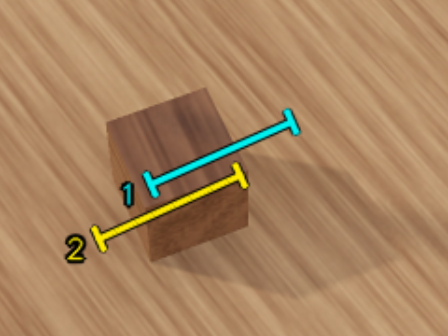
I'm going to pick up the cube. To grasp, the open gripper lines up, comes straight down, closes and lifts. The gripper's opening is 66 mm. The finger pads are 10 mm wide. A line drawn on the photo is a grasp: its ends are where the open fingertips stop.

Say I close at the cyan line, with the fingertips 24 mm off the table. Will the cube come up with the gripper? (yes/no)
no
